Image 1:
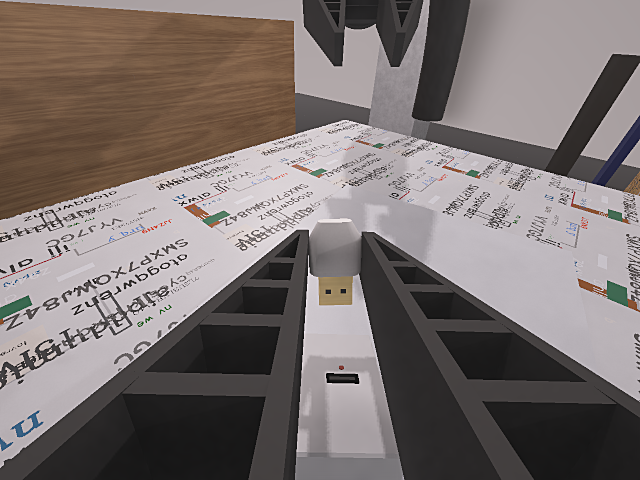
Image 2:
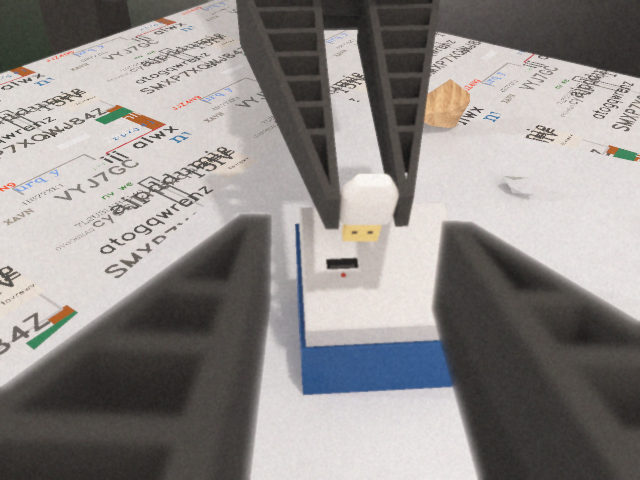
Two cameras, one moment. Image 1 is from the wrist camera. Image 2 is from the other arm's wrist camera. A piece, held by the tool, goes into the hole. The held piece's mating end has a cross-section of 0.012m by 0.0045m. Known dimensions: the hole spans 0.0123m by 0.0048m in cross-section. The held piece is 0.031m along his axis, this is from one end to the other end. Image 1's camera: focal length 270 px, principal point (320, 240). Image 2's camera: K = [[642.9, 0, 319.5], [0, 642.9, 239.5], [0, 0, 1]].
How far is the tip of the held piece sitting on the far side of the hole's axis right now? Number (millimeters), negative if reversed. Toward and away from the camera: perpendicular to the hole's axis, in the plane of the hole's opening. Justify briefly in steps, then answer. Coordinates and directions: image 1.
Image 1: tip at (335, 302), hole at (342, 378)
Image 2: tip at (359, 236), hole at (342, 263)
Let g be the gap along the axis, d the offset away from image 1's camera, and s the offset to the right in image 1
s ≈ -4.6 mm
In image 1 it looks 24.4 mm out along the axis: 0.72 g + 0.69 d + 0.02 s = 24.4
In image 2 it looks 9.9 mm out along the axis: 0.5 g - 0.86 d - 0.04 s = 9.9
Solving: g = 28.8 mm, d = 5.4 mm
Answer: +5.4
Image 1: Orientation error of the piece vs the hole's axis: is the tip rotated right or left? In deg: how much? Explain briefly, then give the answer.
Tip at (335, 302)
30 mm back along its center line: (334, 222)
If it were straight, that would be at (340, 222)
The difference has a component of 5.5 px left
At about 3.02 px/mm, that's 5.5 / 3.02 = 1.8 mm
Its back end leans asin(1.8 / 30) = 3° that way, so its tip points right
Answer: right, 3 degrees
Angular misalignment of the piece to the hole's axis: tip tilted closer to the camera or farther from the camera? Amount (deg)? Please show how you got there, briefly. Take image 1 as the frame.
Tip at (335, 302)
30 mm back along its center line: (334, 222)
If it were straight, that would be at (340, 222)
The difference has a component of 0.6 px closer to the camera
At about 0.7 px/mm, that's 0.6 / 0.7 = 0.9 mm
Its back end leans asin(0.9 / 30) = 2° that way, so its tip points farther from the camera
Answer: farther, 2 degrees
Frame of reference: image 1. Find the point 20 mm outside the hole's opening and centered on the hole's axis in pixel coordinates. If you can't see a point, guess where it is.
(346, 332)
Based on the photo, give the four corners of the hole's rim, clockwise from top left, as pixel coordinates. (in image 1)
(326, 373), (357, 373), (359, 383), (326, 383)
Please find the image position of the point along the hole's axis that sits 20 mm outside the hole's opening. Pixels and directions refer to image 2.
(345, 235)
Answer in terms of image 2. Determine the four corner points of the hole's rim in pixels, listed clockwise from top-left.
(325, 258), (357, 257), (358, 268), (326, 269)
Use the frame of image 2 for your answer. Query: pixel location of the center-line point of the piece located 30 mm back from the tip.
(372, 181)
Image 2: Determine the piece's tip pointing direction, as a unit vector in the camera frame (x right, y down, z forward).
[-0.09, 0.55, 0.83]
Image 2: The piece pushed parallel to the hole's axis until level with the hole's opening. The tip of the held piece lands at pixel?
(353, 276)
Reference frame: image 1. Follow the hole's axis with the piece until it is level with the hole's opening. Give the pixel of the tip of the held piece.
(331, 366)
